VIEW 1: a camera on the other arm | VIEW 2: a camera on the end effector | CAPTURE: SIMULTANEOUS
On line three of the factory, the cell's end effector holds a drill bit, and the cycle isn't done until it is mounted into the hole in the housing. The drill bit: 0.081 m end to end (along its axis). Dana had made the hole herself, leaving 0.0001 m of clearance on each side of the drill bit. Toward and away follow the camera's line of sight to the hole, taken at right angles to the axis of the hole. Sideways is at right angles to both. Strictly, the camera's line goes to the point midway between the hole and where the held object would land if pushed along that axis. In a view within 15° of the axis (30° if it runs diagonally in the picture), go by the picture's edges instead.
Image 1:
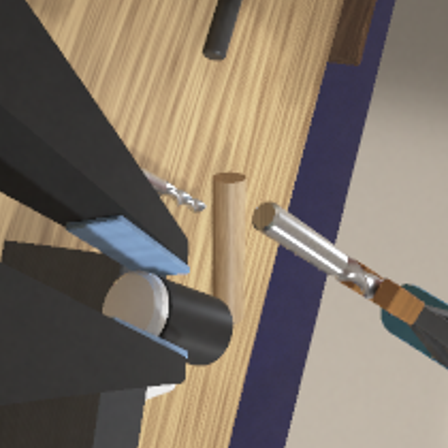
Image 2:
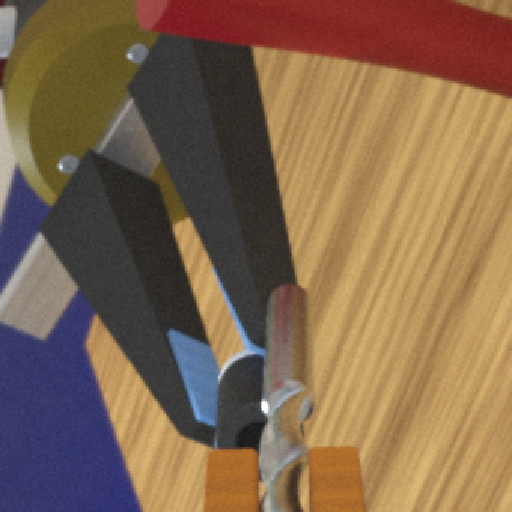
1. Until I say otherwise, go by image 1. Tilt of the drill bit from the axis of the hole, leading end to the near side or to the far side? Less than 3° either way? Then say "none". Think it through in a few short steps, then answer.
Leading end at [263, 215]
50 mm back along its center line: [357, 278]
If it were straight, that would be at [356, 271]
The difference has a component of 3.6 px to the near side
At about 3.12 px/mm, that's 3.6 / 3.12 = 1.2 mm
Its back end leans asin(1.2 / 50) = 1° that way, so its leading end points to the far side
Answer: none
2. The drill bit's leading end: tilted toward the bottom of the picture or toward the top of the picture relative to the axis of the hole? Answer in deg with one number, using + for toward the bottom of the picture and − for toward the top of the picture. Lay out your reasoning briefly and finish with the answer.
Leading end at [263, 215]
50 mm back along its center line: [357, 278]
If it were straight, that would be at [356, 271]
The difference has a component of 6.1 px toward the bottom of the picture
At about 3.5 px/mm, that's 6.1 / 3.5 = 1.7 mm
Its back end leans asin(1.7 / 50) = 2° that way, so its leading end points toward the top of the picture
Answer: -2
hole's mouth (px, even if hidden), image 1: [204, 331]
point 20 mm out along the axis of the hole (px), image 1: [253, 346]
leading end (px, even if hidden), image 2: [290, 303]
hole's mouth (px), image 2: [259, 443]
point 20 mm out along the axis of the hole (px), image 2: [259, 499]
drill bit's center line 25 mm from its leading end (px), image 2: [288, 370]
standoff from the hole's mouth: 5.8 mm
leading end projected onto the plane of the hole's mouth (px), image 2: [289, 290]
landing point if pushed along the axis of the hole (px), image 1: [249, 207]
